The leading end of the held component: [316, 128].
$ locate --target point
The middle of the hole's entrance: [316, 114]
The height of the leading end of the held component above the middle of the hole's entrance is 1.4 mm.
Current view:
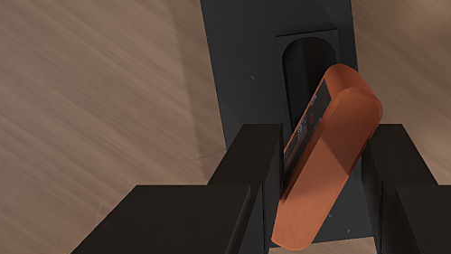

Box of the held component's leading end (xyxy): [277, 67, 357, 186]
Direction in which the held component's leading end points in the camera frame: [-0.06, -0.24, 0.97]
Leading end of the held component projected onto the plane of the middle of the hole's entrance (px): [316, 127]
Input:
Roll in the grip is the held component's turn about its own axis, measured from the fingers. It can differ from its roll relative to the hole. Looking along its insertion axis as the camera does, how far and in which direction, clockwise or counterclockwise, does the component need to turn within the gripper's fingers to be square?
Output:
It needs to turn 27.7° counterclockwise in the fingers.
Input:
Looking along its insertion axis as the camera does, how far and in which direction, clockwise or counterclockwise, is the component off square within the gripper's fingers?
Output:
It's 27.7° clockwise off square in the fingers.
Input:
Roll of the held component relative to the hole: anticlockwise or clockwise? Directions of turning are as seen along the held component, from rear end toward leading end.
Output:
Clockwise
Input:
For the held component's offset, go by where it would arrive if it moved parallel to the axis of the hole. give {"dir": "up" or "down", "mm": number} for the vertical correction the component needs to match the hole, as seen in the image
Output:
{"dir": "up", "mm": 4.4}
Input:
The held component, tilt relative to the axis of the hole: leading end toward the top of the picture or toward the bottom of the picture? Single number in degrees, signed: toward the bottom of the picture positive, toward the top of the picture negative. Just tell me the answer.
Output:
-0.2
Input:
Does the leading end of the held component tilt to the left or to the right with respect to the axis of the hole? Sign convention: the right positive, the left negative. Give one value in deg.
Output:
-3.2
